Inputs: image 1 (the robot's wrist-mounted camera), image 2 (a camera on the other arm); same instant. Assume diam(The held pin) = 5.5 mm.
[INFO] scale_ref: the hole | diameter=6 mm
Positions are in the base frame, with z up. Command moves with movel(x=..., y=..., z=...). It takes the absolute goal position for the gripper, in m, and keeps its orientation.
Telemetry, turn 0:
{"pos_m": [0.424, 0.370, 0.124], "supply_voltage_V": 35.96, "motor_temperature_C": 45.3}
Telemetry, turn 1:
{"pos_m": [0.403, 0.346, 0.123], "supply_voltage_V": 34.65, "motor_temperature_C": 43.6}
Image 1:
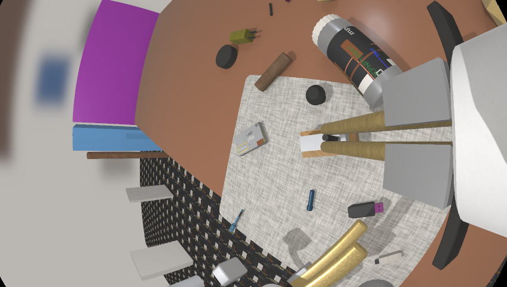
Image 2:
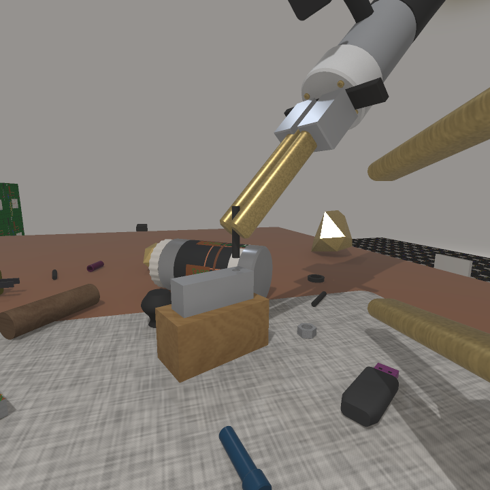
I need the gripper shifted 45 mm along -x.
movel(x=0.358, y=0.346, z=0.123)

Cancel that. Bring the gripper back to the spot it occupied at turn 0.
movel(x=0.424, y=0.370, z=0.124)
